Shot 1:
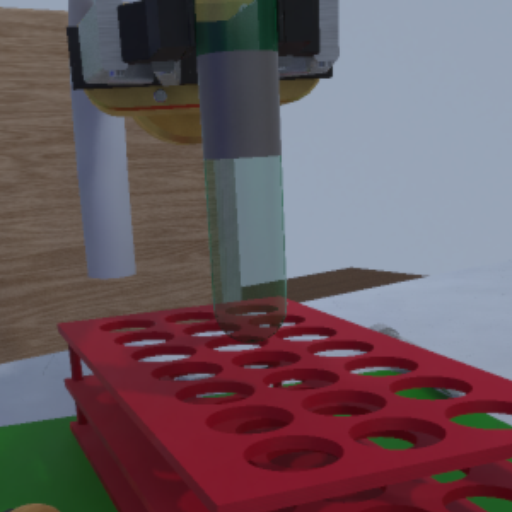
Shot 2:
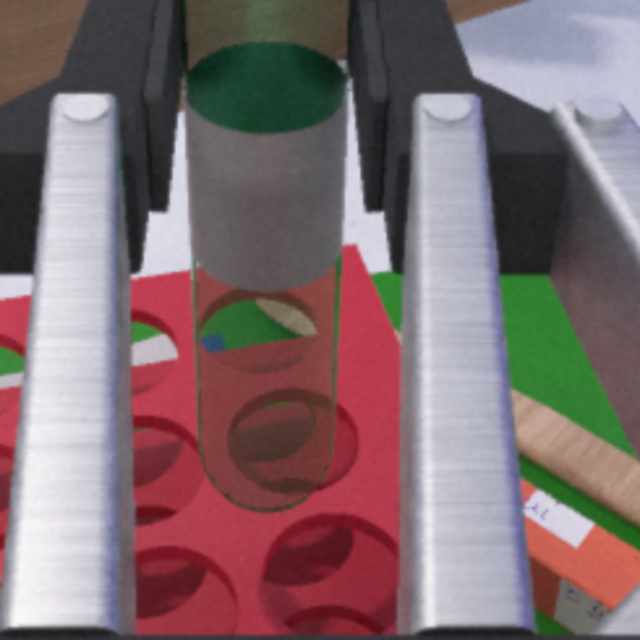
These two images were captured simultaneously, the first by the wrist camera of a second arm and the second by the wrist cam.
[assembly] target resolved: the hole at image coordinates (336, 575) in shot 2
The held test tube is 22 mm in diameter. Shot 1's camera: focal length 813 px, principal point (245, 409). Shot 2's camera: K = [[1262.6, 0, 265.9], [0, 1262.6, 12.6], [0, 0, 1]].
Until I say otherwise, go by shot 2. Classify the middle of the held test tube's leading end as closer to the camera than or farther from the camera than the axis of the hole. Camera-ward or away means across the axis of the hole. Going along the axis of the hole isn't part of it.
Farther

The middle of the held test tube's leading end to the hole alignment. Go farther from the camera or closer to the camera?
Closer
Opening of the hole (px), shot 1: (215, 392)
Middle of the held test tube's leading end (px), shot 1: (252, 341)
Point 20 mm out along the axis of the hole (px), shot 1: (210, 329)
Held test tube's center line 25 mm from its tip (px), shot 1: (247, 258)
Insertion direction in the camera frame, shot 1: [0.05, 0.95, 0.31]
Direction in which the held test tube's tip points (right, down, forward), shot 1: [0.05, 0.95, 0.31]
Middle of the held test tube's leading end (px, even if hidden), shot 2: (266, 484)
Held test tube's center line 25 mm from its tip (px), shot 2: (266, 377)
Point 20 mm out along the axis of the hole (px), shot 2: (339, 497)
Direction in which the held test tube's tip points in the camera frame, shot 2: [0.00, 0.86, 0.51]
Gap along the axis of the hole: 16.5 mm
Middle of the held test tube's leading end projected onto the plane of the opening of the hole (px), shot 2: (266, 548)
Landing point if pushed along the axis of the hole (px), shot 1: (254, 393)
